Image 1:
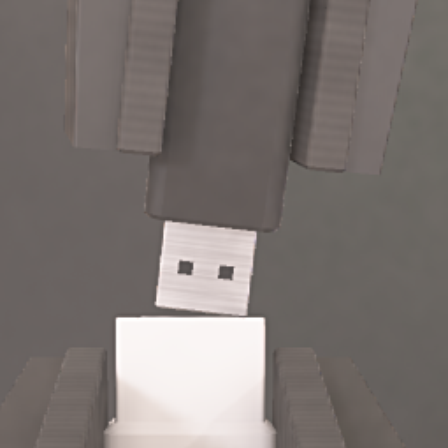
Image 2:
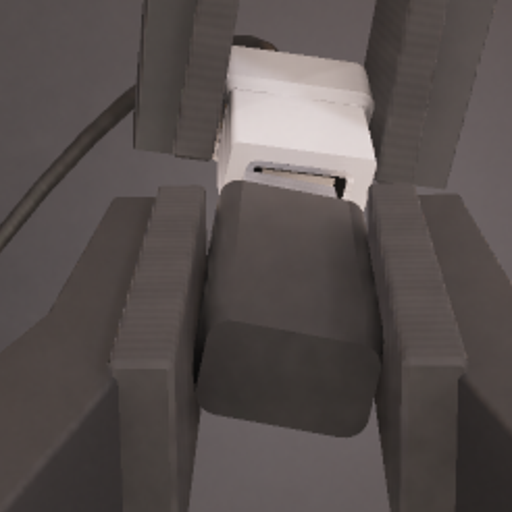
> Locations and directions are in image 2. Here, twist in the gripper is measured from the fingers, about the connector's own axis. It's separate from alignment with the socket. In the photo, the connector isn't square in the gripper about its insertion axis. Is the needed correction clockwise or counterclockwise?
Counterclockwise
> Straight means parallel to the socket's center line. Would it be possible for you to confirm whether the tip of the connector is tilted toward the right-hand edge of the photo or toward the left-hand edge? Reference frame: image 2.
It is tilted toward the right-hand edge.
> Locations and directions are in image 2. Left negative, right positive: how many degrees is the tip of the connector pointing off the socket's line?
2°
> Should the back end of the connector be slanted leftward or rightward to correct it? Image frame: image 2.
It should be slanted rightward.
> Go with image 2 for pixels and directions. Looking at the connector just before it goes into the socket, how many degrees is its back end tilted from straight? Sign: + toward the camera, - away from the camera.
+16°
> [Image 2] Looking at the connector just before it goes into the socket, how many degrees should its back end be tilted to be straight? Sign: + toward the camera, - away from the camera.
-16°
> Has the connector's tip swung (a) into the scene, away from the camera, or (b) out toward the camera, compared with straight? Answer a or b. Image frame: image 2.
a
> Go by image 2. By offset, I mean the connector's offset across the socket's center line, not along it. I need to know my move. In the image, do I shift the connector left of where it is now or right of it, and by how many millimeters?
Right of it, 1.5 mm
